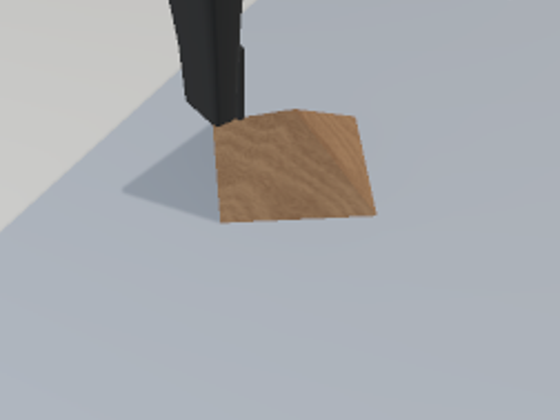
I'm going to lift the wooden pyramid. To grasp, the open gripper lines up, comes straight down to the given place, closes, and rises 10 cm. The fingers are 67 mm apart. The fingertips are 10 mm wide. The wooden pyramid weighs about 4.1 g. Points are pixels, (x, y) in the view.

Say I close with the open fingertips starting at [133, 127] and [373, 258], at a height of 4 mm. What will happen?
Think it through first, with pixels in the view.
Way in: clear.
The fingers overlap it by 5 mm from their tips.
They meet a corner or a slope.
That's too steep for friction to hold.
Answer: It slips out of the fingers as they lift.
